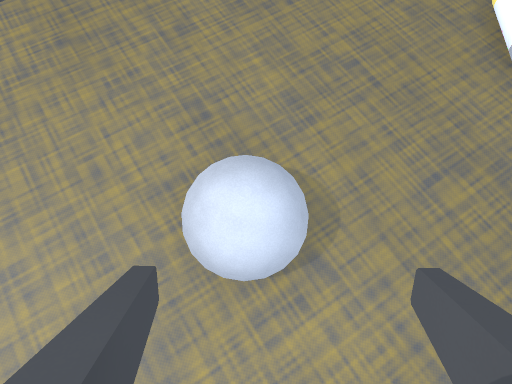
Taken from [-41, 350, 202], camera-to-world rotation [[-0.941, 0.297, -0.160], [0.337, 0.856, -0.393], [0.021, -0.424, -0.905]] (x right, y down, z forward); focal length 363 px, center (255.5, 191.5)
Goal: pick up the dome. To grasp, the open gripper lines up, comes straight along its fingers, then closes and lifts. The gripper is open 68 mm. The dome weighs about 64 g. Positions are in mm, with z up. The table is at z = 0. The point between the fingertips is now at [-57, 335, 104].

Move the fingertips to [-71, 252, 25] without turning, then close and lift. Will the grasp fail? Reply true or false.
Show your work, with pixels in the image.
Open fingertips: [180, 159] and [302, 160]
Their height above the table: 25 mm
Way in: clear.
The fingers overlap it by 22 mm from their tips.
They meet a corner or a slope.
That's too steep for friction to hold.
Answer: true

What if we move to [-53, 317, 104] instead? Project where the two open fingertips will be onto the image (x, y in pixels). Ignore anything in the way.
[130, 226] and [369, 228]

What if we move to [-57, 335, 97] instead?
[163, 287] and [403, 289]

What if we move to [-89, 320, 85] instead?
[251, 219] and [448, 221]

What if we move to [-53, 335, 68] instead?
[169, 307] and [361, 308]

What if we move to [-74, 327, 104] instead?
[210, 235] and [450, 238]

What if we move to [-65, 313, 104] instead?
[167, 202] and [399, 205]

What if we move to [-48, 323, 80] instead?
[140, 271] and [342, 272]
